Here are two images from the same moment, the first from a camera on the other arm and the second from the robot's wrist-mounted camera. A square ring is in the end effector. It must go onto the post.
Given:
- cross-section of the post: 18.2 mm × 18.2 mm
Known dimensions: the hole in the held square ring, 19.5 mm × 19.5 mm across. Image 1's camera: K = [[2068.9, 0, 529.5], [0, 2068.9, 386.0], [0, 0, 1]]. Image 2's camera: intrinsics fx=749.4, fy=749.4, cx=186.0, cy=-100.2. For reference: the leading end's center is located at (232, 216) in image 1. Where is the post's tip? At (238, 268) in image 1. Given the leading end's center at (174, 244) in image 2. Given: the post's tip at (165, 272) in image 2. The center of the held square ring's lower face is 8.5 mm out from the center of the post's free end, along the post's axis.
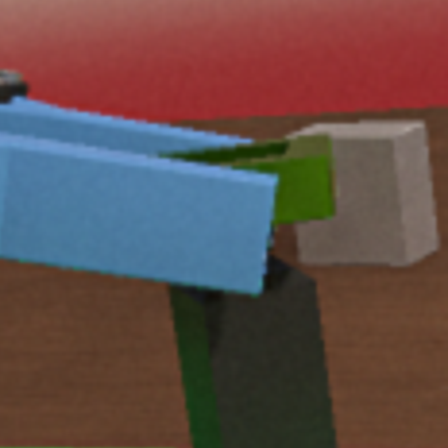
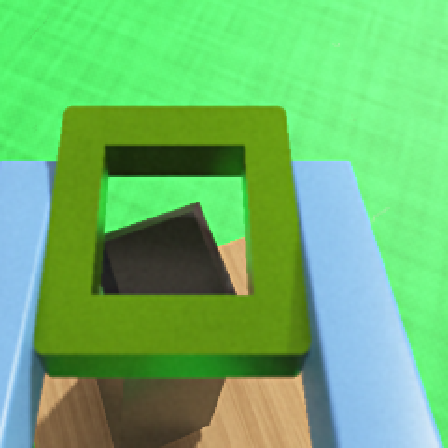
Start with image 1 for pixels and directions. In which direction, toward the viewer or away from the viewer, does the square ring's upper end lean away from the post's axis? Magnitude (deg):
4° away

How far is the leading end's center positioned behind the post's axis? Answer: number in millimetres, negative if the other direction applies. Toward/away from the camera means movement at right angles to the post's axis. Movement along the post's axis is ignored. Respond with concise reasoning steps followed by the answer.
Image 1: leading end at (232, 216), post at (238, 268)
Image 2: leading end at (174, 244), post at (165, 272)
Let g be the gap along the axis, d the offset away from image 1's camera, and s the offset to the right in image 1
s ≈ 0.2 mm
In image 1 it looks 8.1 mm out along the axis: 0.97 g + 0.23 d = 8.1
In image 2 it looks 0.7 mm across the axis (right is positive): -0.98 d - 0.2 s = 0.7
Solving: g = 8.5 mm, d = -0.8 mm
Answer: -0.8

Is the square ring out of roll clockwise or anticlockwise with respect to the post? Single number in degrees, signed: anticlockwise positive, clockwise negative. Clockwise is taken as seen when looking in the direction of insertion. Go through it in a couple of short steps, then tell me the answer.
Across its leading end, its midline runs from (127, 229) to (336, 203)
Matched to the post, that would run from (130, 233) to (330, 199)
So it's rolled about 21° clockwise
Answer: -21
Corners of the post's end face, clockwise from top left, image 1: (181, 269), (266, 252), (297, 268), (208, 286)
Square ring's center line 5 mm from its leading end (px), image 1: (227, 183)
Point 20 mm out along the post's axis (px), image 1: (220, 141)
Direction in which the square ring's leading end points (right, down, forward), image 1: [0.11, 0.97, 0.23]
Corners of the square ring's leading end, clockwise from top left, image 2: (70, 138), (280, 138), (304, 378), (41, 378)
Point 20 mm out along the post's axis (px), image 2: (174, 207)
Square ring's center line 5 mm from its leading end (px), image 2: (173, 229)
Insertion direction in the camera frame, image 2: [-0.07, 0.74, 0.67]
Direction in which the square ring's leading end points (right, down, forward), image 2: [0.00, 0.73, 0.68]
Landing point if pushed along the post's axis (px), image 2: (170, 270)
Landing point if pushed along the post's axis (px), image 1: (240, 269)

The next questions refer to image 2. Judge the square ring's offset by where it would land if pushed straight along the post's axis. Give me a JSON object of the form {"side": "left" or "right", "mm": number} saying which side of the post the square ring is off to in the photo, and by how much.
{"side": "right", "mm": 0.7}
